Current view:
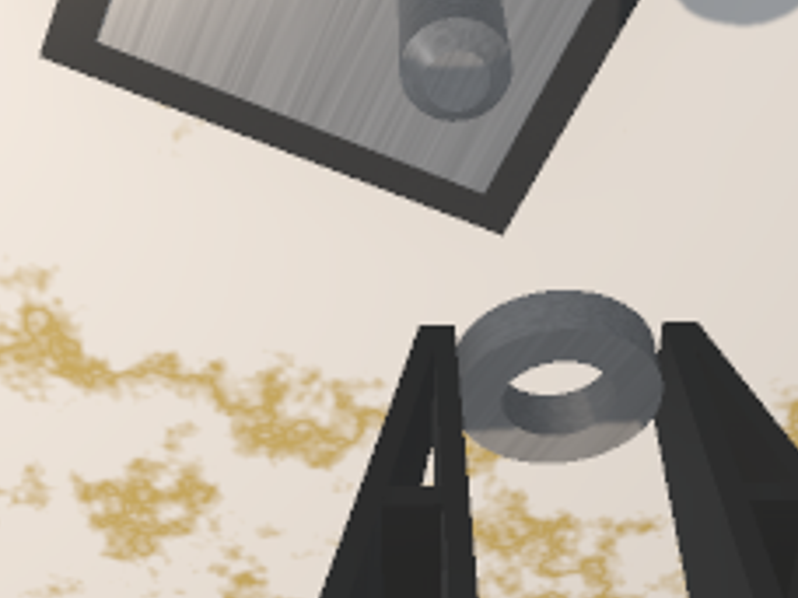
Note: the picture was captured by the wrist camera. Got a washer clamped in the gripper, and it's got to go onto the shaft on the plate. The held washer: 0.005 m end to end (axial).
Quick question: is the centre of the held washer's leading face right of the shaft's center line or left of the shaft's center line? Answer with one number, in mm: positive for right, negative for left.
5.2
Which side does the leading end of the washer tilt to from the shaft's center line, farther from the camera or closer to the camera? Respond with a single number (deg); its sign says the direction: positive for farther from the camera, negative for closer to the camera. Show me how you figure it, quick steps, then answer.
Leading end at (553, 358)
10 mm back along its center line: (564, 442)
If it were straight, that would be at (564, 427)
The difference has a component of 16.7 px farther from the camera
At about 8.68 px/mm, that's 16.7 / 8.68 = 1.9 mm
Its rear end leans asin(1.9 / 10) = 11° that way, so its leading end points closer to the camera
Final answer: -11
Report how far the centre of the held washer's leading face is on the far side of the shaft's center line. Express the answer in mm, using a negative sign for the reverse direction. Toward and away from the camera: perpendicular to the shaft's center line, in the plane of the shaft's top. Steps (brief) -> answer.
Leading end at (553, 358), shaft at (457, 81)
Gap along the axis ≈ 4.1 mm
Pushed straight on, it lands at (549, 332)
Its miss has a component of 260.9 px farther from the camera
Scale that way ≈ 9.59 px/mm
Offset = 260.9 / 9.59 = 27.2 mm
Final answer: 27.2
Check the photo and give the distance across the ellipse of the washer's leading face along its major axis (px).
203
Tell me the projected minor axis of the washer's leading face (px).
134
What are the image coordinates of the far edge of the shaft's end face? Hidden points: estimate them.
(461, 111)
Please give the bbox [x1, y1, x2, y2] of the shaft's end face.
[423, 50, 490, 111]
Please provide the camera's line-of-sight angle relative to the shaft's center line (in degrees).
26
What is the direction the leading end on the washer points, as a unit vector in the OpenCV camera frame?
[-0.03, -0.76, 0.65]
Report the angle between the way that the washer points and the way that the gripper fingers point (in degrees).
11
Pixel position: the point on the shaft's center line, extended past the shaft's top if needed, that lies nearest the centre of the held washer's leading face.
(459, 104)
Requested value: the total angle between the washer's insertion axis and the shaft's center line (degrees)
11
